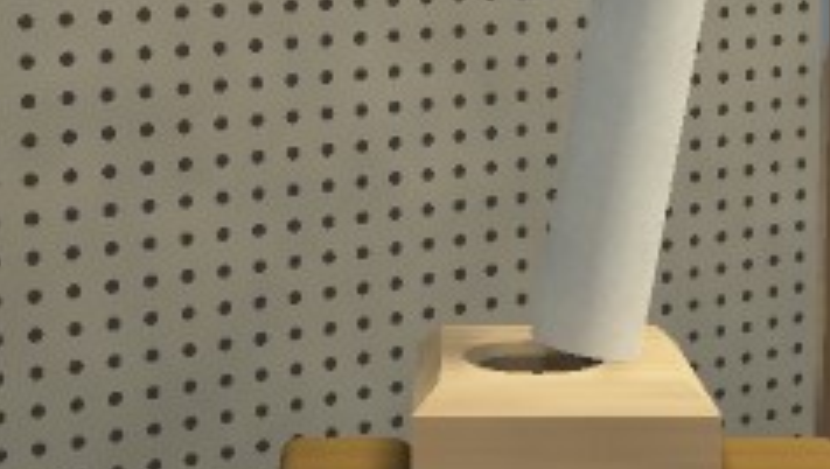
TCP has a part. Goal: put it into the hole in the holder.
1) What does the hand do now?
Swing the part's tail end 10.2° left, pivoting on its tip. Move the part 3.8 mm left and 0.8 mm to the near side. Then push it straight in.
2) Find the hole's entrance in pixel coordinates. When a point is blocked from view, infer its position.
(533, 356)
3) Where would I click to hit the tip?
(584, 342)
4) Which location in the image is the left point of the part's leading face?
(530, 332)
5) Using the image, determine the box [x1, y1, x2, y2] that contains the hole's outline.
[474, 342, 593, 370]
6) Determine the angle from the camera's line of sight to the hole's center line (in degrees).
76.9
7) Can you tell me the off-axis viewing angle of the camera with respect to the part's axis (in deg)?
76.6
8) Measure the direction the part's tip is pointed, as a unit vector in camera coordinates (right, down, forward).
[-0.18, 0.98, 0.03]
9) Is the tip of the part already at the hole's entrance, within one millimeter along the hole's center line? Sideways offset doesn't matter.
yes
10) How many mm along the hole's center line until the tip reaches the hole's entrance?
0.9 mm
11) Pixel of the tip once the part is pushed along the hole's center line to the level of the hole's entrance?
(584, 354)
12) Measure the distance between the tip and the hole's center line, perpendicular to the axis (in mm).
3.9
